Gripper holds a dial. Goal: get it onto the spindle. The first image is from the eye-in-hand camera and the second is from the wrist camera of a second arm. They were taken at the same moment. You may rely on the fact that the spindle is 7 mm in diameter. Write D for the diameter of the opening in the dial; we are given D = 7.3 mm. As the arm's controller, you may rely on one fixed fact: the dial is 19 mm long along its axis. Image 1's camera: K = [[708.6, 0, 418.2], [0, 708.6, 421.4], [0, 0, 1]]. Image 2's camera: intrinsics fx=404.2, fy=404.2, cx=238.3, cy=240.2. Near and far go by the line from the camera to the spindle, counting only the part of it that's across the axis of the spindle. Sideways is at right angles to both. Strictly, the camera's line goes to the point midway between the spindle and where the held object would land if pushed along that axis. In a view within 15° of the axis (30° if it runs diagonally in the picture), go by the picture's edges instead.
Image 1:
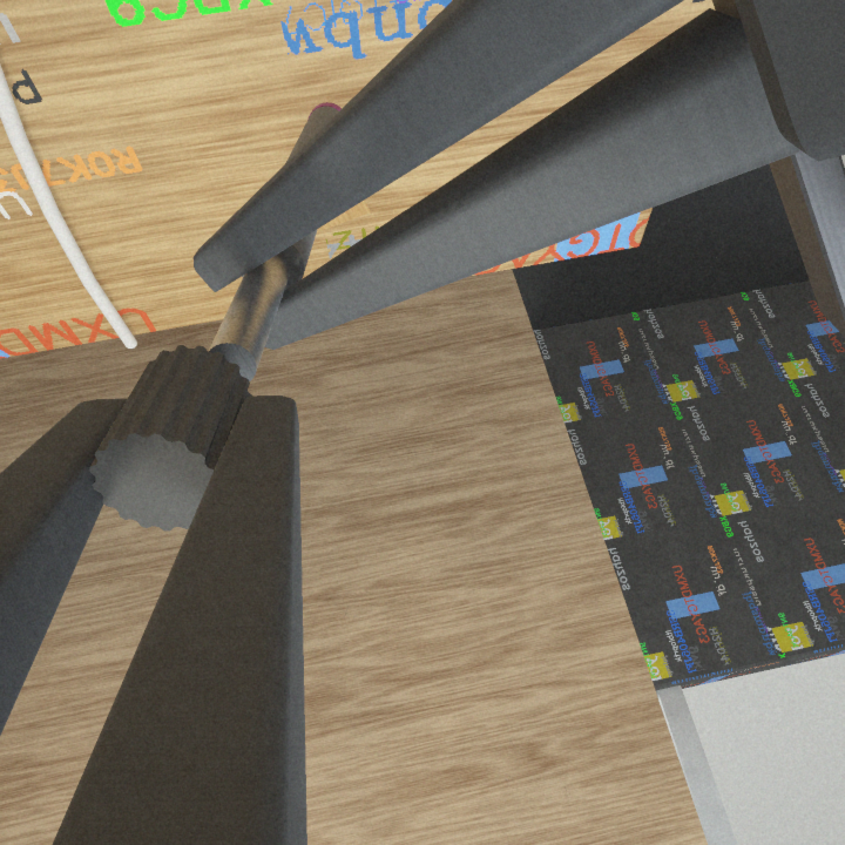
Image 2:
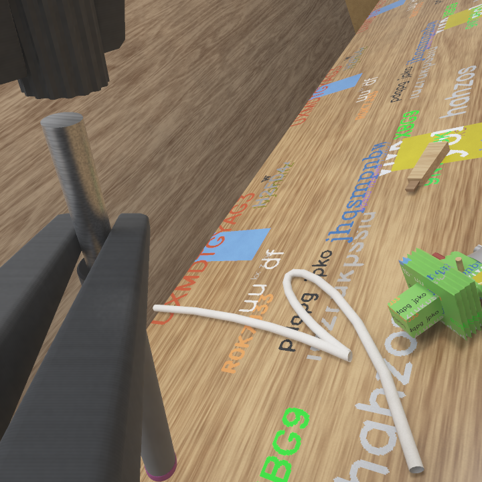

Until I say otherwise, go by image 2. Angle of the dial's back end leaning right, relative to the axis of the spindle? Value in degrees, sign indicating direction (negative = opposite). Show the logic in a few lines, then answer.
Leading end at (66, 84)
10 mm back along its center line: (49, 20)
If it were straight, that would be at (49, 20)
The difference has a component of 0.0 px left
At about 6.76 px/mm, that's 0.0 / 6.76 = 0.0 mm
Its back end leans asin(0.0 / 10) = 0° that way
So: 0
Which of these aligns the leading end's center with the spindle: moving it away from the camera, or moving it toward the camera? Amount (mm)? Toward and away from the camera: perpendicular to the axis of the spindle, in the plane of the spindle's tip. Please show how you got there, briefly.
Image 2: leading end at (66, 84), spindle at (61, 119)
Image 1: leading end at (198, 391), spindle at (231, 365)
Let g be the gap along the axis, d the offset away from image 2's camera, and s the offset to the right in image 2
s ≈ 2.3 mm
In image 2 it looks 5.4 mm out along the axis: 0.94 g + 0.34 d - 0.01 s = 5.4
In image 1 it looks 5.0 mm out along the axis: 0.56 g + 0.82 d - 0.1 s = 5.0
Solving: g = 4.6 mm, d = 3.2 mm
So: Toward, 3.2 mm
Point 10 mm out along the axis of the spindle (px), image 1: (214, 405)
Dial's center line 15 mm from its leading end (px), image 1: (166, 462)
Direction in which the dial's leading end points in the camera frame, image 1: [0.00, -0.58, 0.81]
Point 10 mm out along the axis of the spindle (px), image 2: (44, 58)
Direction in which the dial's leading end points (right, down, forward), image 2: [0.01, 0.78, 0.63]
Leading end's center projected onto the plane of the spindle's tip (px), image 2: (73, 111)
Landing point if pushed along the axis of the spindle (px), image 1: (206, 373)
